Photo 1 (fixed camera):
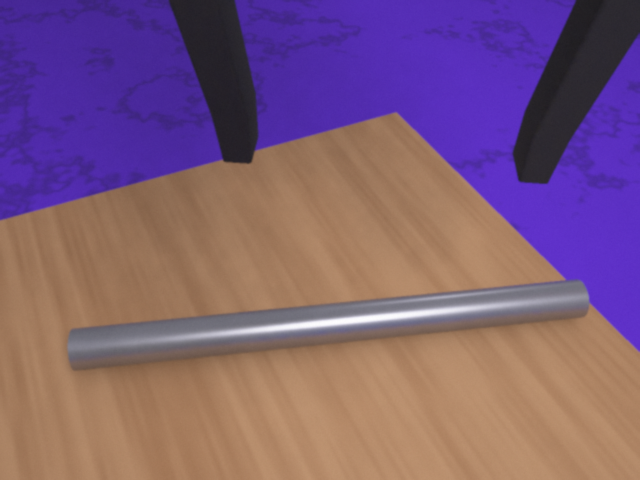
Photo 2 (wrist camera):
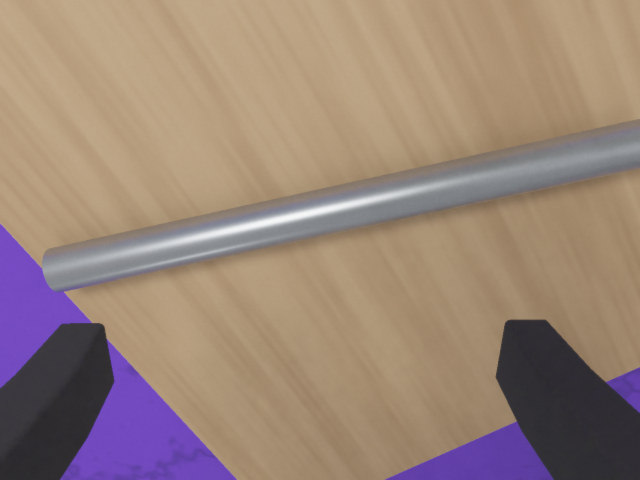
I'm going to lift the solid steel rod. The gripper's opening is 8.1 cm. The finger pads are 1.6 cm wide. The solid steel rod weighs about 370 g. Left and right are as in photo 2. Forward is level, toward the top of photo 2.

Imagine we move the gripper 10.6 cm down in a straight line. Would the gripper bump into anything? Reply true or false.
true
